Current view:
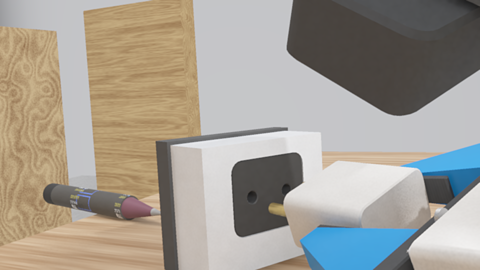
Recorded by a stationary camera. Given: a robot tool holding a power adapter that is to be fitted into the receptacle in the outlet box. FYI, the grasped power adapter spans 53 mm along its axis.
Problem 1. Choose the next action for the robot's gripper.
Turn the power adapter 18° clockwise, as seen from its rear end. Then slide it straight in.
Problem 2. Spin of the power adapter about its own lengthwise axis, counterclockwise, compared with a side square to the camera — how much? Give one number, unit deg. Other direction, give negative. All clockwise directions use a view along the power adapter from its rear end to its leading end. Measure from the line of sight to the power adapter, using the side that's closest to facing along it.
35
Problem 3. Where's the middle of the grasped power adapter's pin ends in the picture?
[288, 197]
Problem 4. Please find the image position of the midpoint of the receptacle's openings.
[270, 193]
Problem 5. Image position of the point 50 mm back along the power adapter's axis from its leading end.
[390, 216]
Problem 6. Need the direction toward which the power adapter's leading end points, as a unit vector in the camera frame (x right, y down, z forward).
[-0.61, -0.03, 0.80]
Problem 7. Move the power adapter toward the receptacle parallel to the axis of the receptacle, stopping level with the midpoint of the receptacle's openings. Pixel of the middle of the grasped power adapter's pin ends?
[270, 193]
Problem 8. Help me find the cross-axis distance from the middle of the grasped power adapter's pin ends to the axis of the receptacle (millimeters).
0.0 mm
